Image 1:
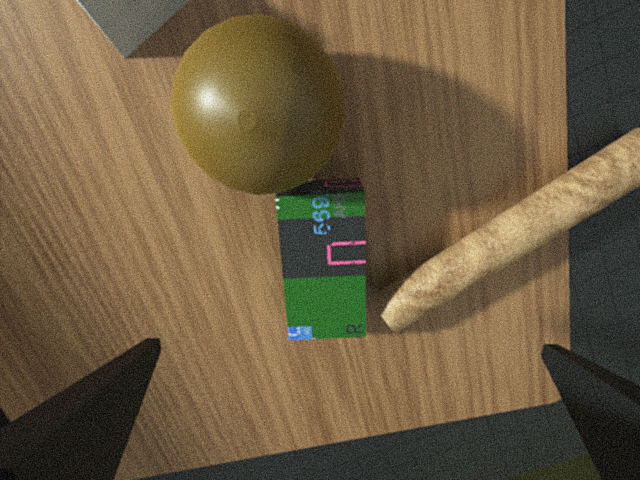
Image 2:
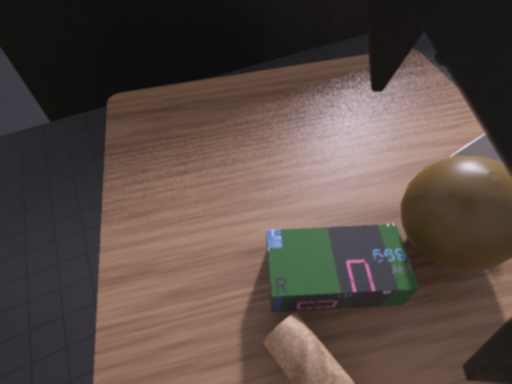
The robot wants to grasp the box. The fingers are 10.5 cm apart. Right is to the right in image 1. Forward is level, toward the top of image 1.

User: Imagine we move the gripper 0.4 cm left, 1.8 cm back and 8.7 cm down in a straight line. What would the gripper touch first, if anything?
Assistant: The rod
